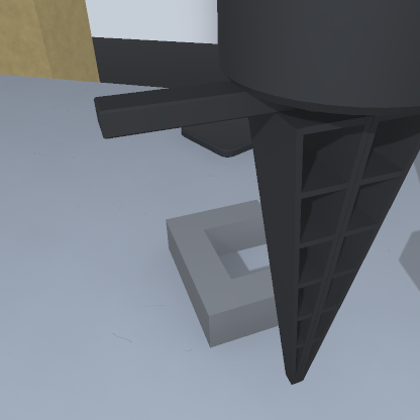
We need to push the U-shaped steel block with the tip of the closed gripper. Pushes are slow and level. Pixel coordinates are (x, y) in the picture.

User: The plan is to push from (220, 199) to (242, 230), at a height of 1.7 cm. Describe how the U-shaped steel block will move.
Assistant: It slides, and turns clockwise by about 10° (seen from above).
